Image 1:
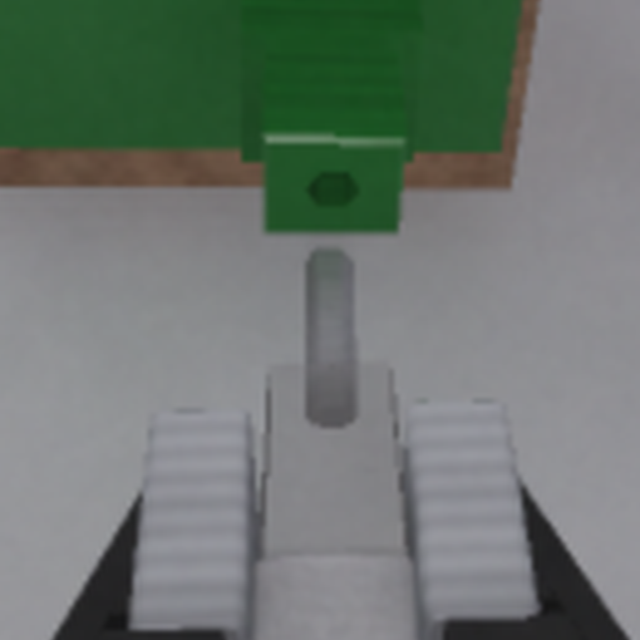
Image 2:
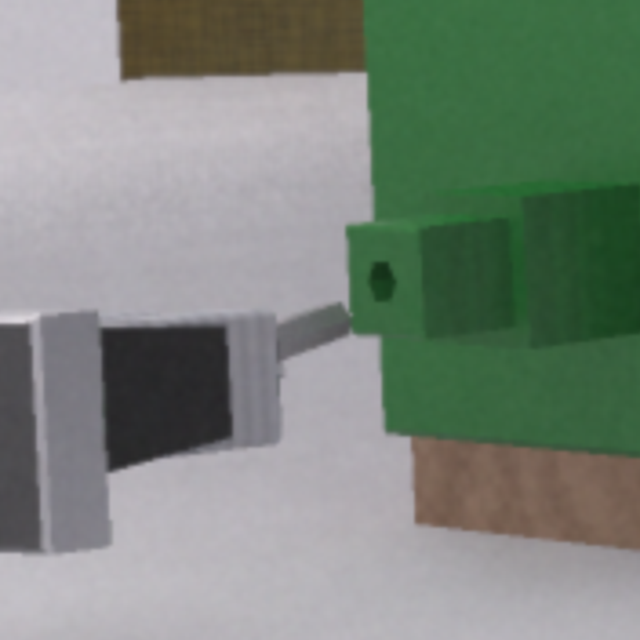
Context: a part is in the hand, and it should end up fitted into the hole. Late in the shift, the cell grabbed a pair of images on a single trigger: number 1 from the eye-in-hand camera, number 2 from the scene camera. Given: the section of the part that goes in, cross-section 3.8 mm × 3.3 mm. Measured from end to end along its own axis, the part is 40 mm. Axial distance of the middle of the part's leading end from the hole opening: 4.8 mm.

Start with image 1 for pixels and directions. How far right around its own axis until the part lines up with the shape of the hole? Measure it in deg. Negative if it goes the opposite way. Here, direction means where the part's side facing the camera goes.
3

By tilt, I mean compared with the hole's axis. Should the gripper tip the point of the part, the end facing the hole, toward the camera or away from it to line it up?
Away from it

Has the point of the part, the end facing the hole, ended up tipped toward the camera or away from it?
Toward the camera

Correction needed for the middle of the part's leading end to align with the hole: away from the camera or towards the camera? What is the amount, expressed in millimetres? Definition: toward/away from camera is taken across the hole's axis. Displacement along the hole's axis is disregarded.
Towards, 3 mm

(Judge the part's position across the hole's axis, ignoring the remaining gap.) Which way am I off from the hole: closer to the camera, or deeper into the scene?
Deeper into the scene.
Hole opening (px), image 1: (333, 190)
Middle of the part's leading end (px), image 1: (328, 260)
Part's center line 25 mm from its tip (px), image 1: (334, 584)
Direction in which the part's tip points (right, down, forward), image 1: [-0.02, -0.75, 0.66]
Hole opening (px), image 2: (382, 282)
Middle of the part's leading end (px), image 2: (339, 318)
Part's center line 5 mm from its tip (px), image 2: (297, 334)
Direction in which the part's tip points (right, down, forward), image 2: [0.67, -0.24, 0.71]
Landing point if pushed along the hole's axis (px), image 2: (381, 312)
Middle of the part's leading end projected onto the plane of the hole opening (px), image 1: (327, 216)

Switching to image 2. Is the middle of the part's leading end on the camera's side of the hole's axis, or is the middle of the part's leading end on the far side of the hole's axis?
Far side
